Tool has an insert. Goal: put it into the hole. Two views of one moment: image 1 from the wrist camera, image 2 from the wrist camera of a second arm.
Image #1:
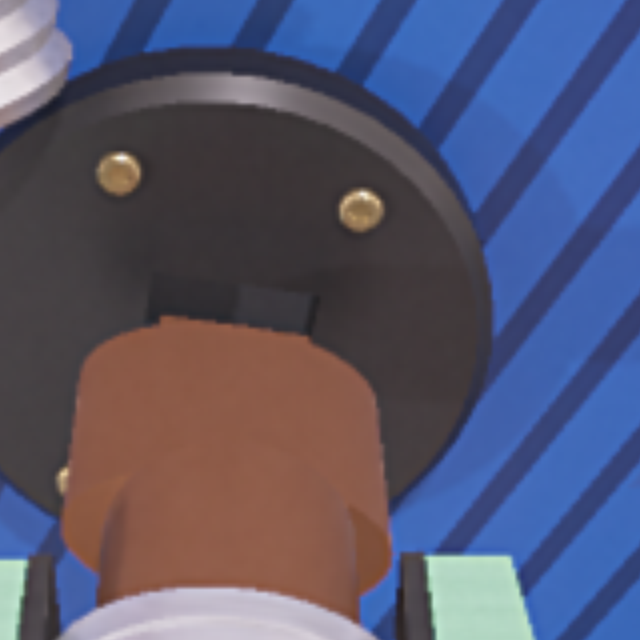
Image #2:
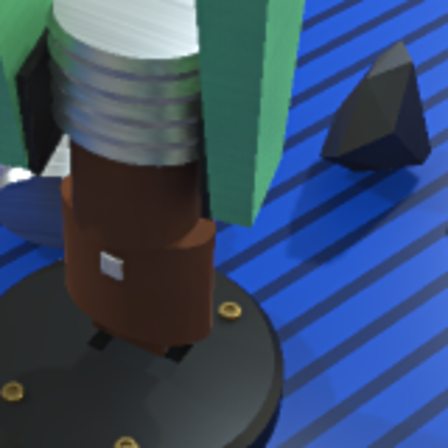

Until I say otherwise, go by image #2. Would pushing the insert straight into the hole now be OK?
Yes. It's lined up and straight, so push it straight in.

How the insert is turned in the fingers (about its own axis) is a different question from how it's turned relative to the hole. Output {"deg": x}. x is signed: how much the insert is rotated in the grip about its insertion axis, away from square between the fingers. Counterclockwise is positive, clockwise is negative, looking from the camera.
{"deg": -10}

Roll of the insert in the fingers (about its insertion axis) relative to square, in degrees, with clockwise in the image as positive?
10°

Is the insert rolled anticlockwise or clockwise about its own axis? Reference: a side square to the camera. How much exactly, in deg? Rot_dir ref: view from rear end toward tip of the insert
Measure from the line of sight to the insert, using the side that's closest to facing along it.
Clockwise, 32°
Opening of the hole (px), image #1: (228, 326)
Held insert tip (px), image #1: (229, 357)
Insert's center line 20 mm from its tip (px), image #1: (228, 468)
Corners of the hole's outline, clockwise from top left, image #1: (152, 271), (320, 296), (302, 378), (139, 355)
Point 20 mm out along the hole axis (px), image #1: (228, 432)
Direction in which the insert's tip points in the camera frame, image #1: [0.00, -0.60, 0.80]
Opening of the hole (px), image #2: (139, 344)
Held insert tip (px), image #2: (138, 329)
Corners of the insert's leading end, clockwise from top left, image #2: (116, 301), (182, 331), (161, 357), (94, 327)
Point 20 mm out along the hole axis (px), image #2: (138, 271)
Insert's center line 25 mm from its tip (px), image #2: (137, 233)
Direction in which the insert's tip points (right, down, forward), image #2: [0.01, 0.78, 0.63]
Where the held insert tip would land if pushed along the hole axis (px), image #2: (138, 347)
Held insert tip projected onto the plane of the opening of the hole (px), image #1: (229, 331)
